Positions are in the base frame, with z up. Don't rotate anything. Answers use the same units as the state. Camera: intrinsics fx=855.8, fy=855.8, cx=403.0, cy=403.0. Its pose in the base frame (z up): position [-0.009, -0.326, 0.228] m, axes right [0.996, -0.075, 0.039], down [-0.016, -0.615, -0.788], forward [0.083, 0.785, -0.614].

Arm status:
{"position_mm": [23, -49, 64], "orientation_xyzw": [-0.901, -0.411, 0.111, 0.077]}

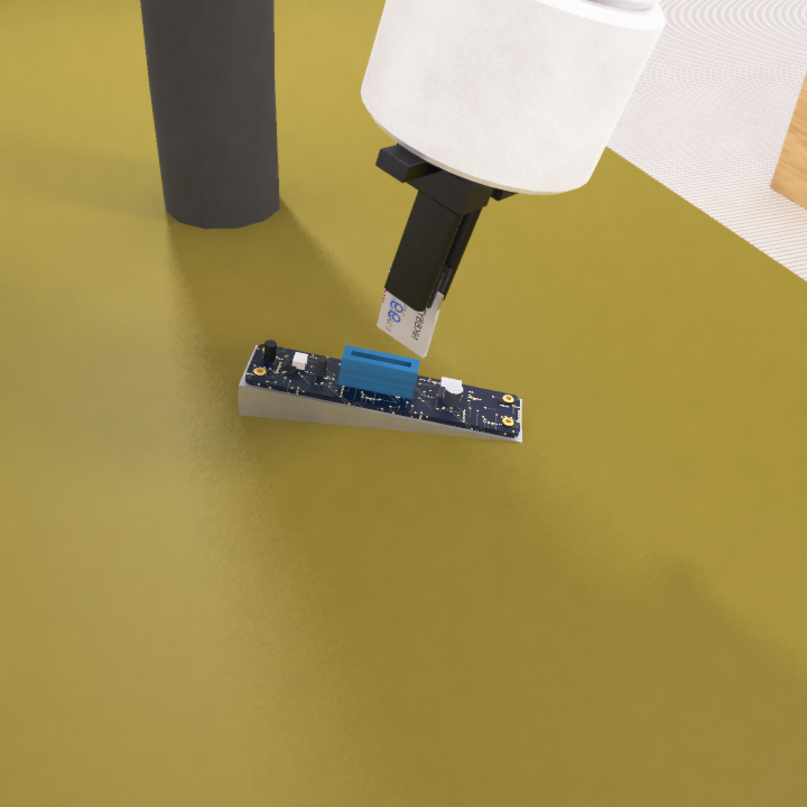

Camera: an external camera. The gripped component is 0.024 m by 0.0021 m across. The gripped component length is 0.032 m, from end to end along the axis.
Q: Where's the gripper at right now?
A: [23, -49, 64]

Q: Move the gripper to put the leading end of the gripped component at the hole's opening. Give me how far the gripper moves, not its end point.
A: [-7, 8, -14]
